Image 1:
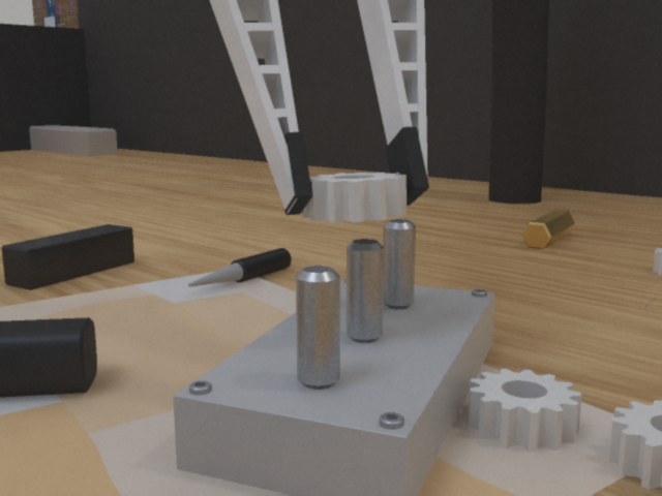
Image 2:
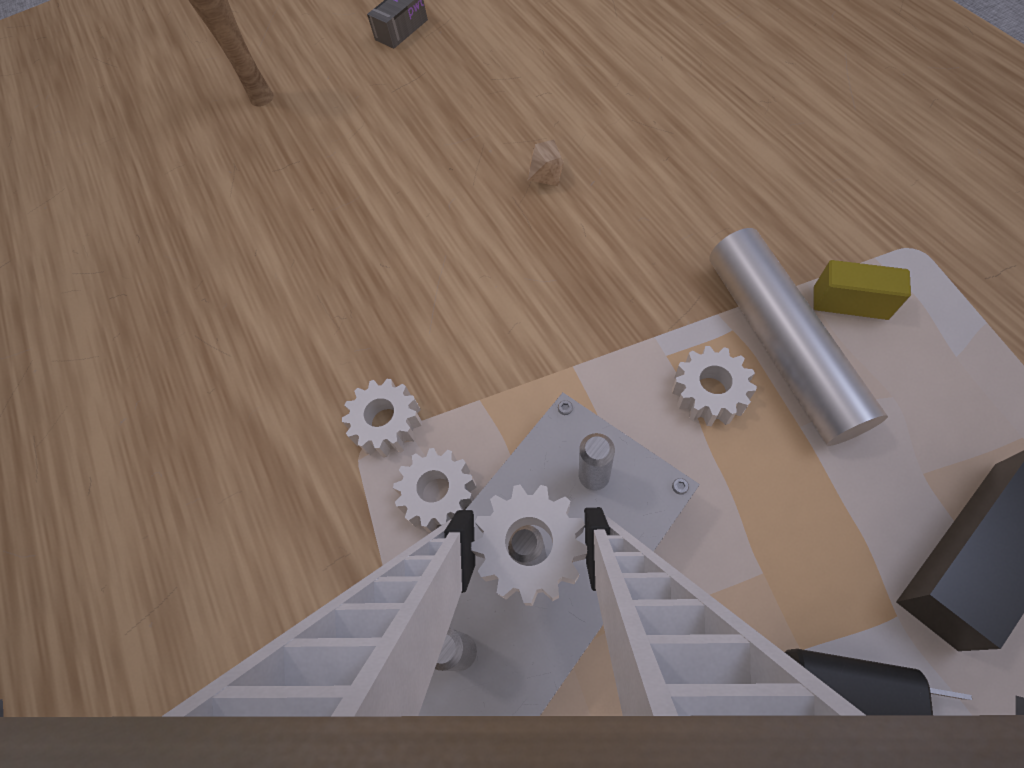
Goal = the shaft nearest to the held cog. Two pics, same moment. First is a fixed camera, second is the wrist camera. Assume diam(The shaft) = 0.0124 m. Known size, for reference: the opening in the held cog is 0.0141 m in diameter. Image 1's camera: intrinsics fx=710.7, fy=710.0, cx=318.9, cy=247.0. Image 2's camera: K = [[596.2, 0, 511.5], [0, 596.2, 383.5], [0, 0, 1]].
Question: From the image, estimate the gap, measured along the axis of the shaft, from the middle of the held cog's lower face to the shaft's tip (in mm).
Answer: 8.5
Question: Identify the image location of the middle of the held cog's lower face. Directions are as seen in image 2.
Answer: (530, 547)
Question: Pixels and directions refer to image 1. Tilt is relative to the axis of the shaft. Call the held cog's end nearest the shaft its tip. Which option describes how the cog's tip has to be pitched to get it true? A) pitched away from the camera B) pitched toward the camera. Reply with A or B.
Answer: A
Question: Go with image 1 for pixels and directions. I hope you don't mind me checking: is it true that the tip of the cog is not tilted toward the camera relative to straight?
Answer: No
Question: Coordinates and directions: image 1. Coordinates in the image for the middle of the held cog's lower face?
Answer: (354, 214)
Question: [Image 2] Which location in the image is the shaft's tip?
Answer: (524, 542)
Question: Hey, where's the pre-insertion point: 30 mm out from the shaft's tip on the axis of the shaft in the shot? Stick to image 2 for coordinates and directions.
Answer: (516, 521)
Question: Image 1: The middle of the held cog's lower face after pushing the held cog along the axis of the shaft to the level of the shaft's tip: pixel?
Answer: (354, 239)
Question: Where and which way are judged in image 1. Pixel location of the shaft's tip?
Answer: (365, 241)
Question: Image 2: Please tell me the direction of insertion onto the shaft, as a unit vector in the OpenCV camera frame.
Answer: [0.09, 0.43, 0.90]
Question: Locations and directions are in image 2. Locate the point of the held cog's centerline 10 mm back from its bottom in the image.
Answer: (529, 542)
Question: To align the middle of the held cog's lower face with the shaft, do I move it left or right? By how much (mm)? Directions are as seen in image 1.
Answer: 3.5 mm right
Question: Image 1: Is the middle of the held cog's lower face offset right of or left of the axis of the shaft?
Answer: Left
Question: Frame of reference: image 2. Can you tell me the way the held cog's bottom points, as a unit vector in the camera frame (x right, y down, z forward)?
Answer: [0.07, 0.40, 0.91]
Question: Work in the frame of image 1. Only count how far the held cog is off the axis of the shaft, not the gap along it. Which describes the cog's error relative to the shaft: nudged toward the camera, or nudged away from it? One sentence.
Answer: It's nudged away from the camera.
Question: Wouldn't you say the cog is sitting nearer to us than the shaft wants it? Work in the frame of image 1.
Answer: No
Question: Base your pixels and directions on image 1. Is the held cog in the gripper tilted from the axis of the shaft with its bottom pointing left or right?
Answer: Right
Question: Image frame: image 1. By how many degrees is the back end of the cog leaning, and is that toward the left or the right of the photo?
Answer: 2.0°, toward the left.
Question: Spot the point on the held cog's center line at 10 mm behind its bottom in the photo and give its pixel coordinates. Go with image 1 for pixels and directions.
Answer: (353, 184)
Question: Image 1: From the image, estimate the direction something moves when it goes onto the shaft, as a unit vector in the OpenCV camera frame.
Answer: [0.01, 0.98, 0.21]
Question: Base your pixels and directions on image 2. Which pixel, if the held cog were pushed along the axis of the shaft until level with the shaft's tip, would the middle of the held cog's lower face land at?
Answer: (532, 552)
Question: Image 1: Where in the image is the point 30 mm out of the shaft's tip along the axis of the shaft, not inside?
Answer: (365, 149)
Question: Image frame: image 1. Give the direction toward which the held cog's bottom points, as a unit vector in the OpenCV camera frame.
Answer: [0.04, 0.98, 0.18]
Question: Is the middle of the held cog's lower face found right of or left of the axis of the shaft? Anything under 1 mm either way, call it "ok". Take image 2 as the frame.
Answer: Right
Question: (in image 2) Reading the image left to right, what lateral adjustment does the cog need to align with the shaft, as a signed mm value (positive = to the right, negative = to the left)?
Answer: -2.5 mm
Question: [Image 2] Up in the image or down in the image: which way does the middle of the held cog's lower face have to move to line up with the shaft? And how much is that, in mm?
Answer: 3.4 mm up
